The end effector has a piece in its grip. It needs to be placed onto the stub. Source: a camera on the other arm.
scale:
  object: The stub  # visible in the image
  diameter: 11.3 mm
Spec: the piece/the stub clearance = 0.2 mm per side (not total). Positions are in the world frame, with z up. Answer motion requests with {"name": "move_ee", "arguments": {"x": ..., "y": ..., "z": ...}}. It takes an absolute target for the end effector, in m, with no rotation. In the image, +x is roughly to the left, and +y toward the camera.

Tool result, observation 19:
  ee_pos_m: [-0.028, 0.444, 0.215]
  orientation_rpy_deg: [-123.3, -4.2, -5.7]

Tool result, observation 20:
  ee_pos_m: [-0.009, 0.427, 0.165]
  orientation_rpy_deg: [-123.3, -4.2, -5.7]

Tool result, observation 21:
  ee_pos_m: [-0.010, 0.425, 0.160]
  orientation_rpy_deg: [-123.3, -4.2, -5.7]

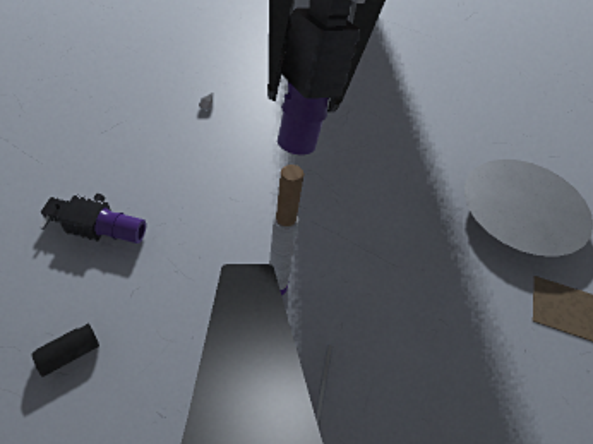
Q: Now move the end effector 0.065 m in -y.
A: {"name": "move_ee", "arguments": {"x": -0.010, "y": 0.360, "z": 0.160}}
